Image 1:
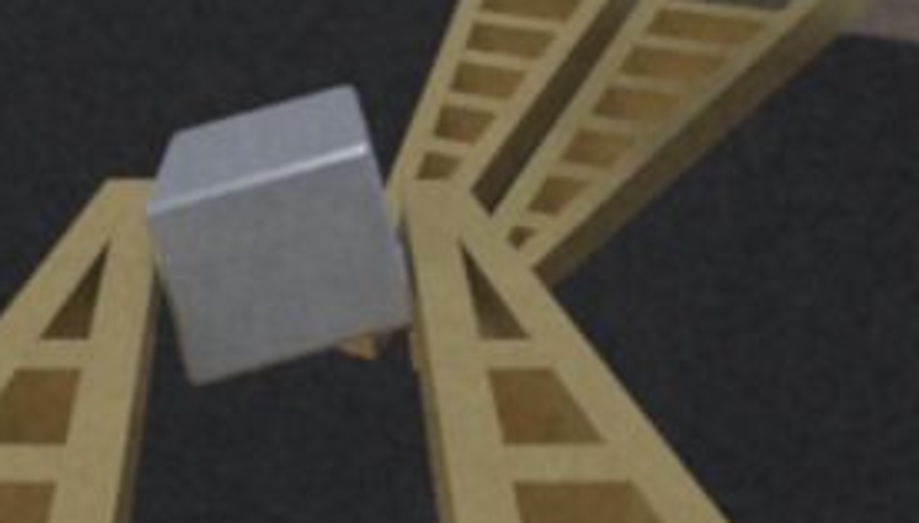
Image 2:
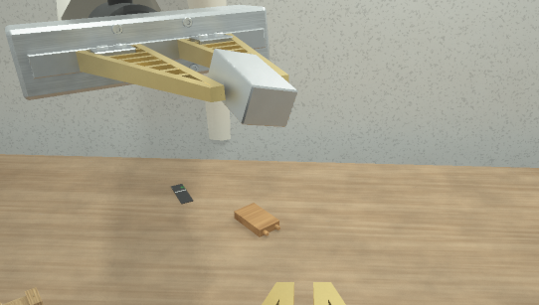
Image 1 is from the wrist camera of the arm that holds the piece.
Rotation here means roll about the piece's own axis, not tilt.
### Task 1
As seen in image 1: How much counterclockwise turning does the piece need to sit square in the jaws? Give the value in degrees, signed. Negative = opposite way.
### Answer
-16
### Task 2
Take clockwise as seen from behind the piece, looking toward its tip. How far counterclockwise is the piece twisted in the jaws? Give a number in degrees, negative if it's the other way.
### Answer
16
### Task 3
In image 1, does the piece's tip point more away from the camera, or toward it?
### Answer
away
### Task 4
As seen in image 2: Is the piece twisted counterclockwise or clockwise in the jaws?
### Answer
clockwise
